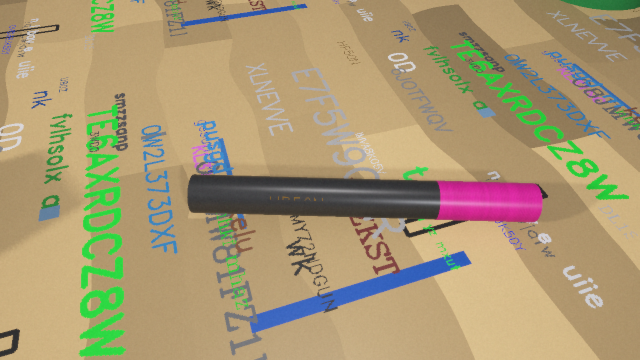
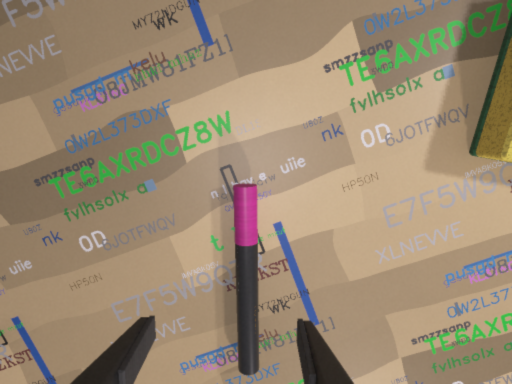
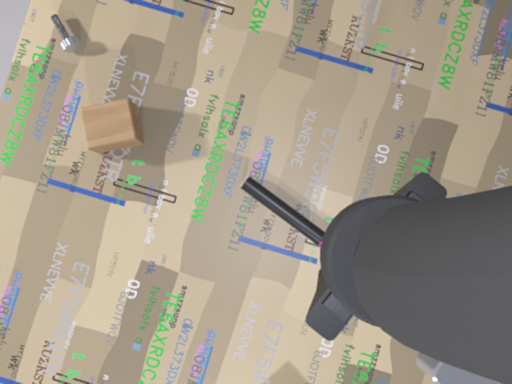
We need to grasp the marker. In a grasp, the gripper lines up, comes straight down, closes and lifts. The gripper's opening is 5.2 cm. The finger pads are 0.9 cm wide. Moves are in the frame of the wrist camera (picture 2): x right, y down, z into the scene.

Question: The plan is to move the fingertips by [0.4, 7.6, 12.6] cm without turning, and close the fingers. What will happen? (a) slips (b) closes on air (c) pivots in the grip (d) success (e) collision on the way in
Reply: d

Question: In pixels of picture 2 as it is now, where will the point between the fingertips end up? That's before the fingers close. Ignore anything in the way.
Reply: [246, 357]

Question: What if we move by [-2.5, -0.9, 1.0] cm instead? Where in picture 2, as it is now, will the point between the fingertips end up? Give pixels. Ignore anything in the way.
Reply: [164, 295]

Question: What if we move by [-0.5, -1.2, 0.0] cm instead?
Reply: [212, 294]

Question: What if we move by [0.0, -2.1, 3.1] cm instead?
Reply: [232, 254]
